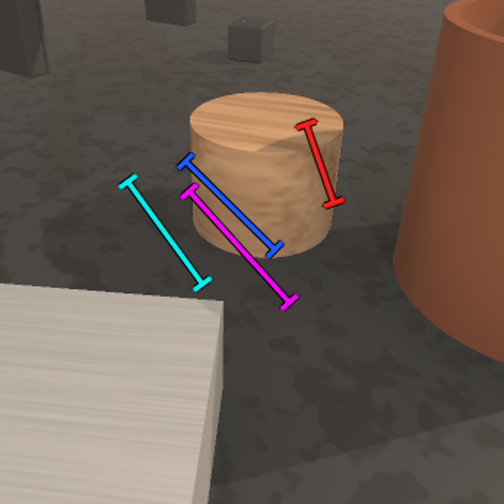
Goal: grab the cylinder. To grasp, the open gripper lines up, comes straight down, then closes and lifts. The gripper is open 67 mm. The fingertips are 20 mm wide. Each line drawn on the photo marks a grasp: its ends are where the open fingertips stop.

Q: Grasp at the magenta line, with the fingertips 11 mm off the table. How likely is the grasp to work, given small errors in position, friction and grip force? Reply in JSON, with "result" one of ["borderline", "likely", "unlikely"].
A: {"result": "unlikely"}
